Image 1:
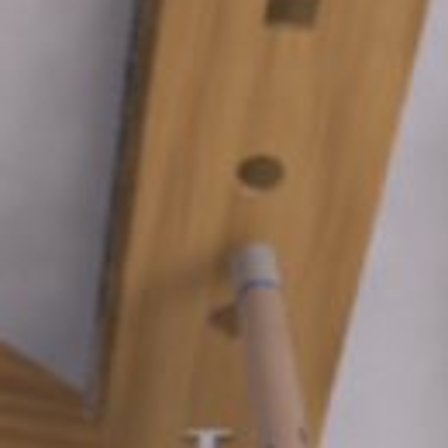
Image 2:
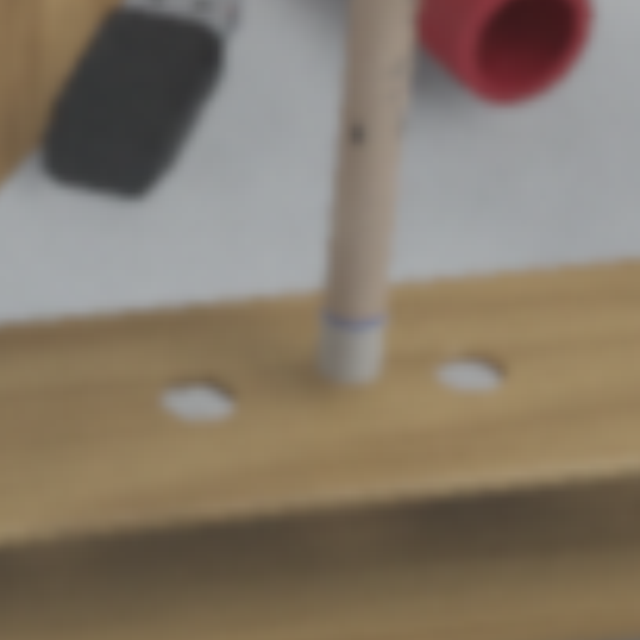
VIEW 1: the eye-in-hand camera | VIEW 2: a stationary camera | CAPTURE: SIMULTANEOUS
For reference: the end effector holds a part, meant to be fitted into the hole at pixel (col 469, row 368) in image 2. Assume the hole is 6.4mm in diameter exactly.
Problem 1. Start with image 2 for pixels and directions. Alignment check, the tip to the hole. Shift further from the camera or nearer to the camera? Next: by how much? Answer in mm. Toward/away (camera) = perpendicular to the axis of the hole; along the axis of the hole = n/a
further, 5 mm
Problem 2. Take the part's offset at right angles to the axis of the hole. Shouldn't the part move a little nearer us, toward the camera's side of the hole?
No
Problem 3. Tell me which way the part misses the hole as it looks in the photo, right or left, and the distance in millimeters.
Left, 12 millimeters
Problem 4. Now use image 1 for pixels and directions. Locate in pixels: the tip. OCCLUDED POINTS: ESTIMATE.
[253, 259]
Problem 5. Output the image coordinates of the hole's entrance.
[259, 176]
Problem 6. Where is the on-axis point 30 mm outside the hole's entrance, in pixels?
[295, 374]
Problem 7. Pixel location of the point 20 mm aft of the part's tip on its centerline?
[273, 391]
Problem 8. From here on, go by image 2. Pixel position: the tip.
[348, 365]
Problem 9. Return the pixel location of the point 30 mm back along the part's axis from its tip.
[374, 95]
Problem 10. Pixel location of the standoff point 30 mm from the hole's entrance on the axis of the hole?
[498, 101]
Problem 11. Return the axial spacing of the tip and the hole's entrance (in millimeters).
2 mm
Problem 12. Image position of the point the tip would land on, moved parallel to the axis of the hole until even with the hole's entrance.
[346, 386]
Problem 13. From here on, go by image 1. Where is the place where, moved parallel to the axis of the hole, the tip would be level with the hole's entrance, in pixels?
[251, 246]
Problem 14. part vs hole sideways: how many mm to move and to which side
3 mm, right
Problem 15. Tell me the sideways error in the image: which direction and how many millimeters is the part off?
Left, 3 mm
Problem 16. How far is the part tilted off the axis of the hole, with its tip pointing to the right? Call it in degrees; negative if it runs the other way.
0
